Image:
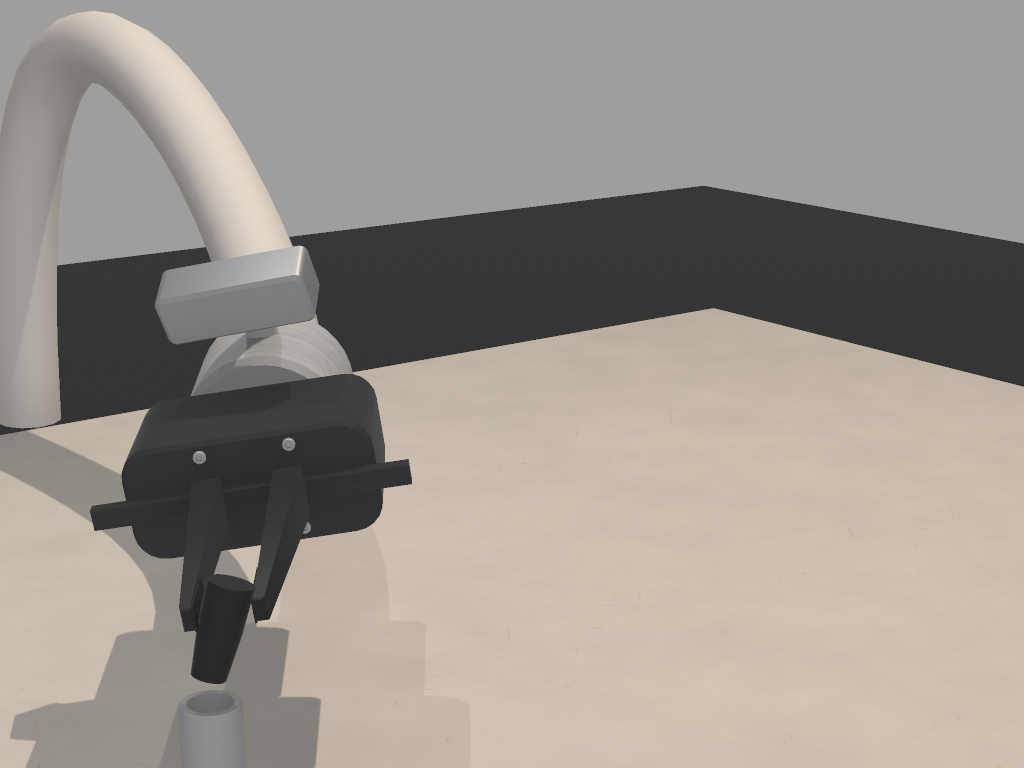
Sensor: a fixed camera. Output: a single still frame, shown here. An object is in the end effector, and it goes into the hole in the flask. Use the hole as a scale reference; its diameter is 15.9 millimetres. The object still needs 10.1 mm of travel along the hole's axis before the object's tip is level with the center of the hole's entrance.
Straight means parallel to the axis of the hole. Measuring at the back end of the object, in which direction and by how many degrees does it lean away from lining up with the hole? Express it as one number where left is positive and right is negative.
-15°

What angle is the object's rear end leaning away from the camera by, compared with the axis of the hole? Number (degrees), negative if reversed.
4

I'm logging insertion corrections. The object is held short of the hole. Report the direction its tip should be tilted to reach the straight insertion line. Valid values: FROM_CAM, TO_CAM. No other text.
FROM_CAM

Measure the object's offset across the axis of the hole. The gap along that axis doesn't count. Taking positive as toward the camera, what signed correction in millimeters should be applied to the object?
-1.9 mm

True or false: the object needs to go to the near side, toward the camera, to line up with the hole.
False
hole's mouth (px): (210,702)
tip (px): (208,676)
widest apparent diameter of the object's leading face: 37 px
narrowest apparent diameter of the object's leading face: 12 px
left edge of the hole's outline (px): (186,704)
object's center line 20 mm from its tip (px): (222,619)
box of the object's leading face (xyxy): [190, 669, 226, 684]
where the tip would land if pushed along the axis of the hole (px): (209,705)
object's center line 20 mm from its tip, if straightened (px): (206,620)
